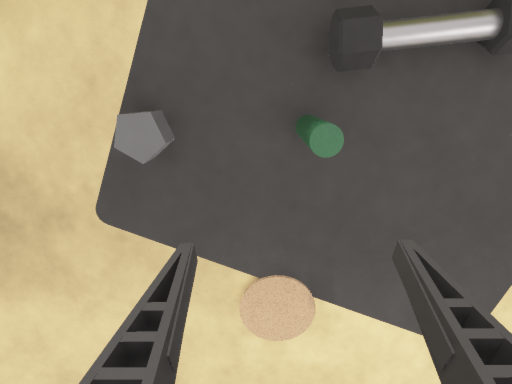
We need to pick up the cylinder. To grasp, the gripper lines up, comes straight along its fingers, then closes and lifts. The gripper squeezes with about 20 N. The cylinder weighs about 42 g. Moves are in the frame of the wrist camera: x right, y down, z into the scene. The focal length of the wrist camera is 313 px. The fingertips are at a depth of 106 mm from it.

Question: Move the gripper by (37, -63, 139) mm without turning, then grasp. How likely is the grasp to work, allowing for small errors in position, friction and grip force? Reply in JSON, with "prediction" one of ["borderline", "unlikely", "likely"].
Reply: {"prediction": "likely"}
